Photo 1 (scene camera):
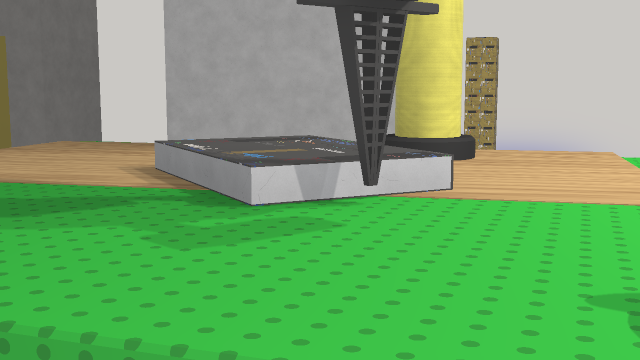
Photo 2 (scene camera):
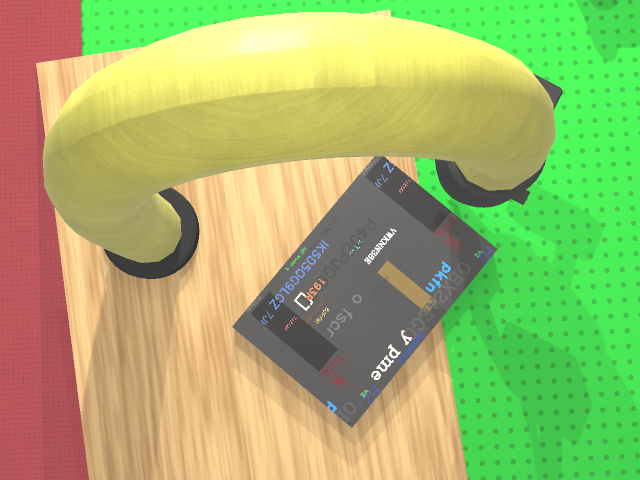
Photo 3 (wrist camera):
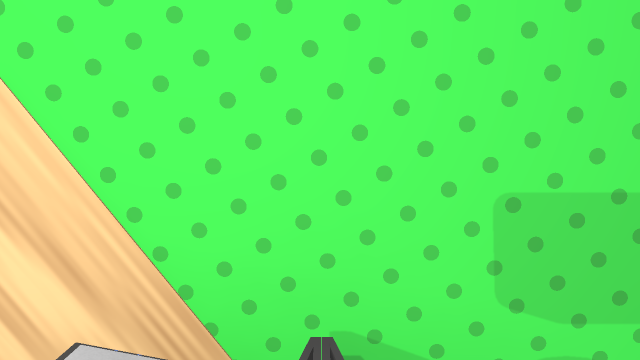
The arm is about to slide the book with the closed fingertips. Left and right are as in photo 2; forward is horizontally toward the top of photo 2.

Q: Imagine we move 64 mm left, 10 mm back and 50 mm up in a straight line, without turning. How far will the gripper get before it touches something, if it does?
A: All the way
